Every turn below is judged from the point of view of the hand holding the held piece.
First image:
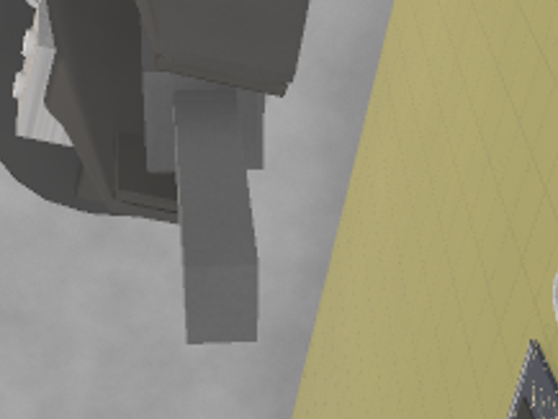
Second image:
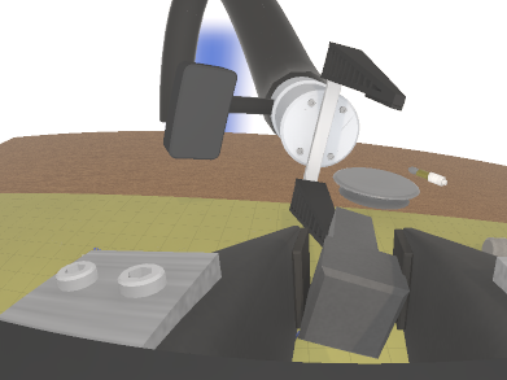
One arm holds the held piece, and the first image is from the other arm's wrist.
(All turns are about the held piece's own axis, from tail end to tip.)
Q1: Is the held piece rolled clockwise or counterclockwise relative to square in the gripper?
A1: clockwise
